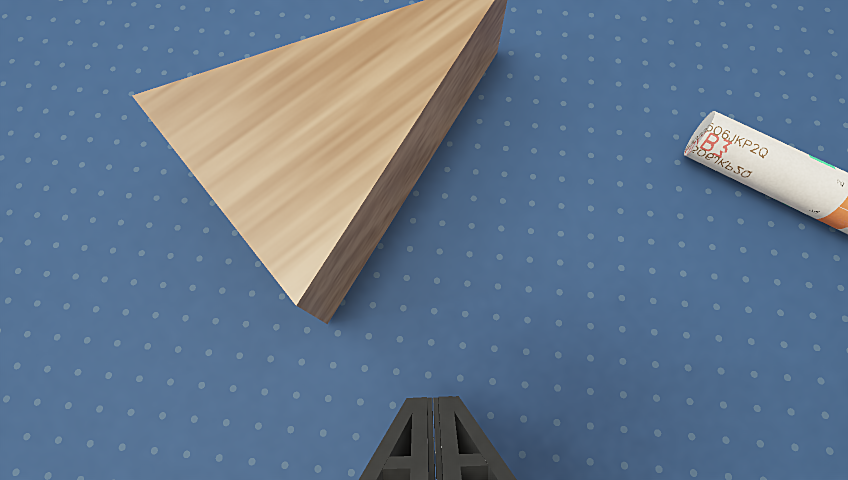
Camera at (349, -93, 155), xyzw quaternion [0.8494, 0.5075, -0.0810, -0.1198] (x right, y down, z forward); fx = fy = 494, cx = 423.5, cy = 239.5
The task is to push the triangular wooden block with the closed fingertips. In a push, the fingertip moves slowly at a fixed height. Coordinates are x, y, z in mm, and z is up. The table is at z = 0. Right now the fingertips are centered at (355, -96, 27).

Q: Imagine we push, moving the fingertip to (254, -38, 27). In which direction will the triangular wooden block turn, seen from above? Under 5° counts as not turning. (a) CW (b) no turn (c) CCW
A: c

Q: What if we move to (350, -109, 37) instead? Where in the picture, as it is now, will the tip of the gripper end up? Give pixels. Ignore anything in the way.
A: (373, 426)
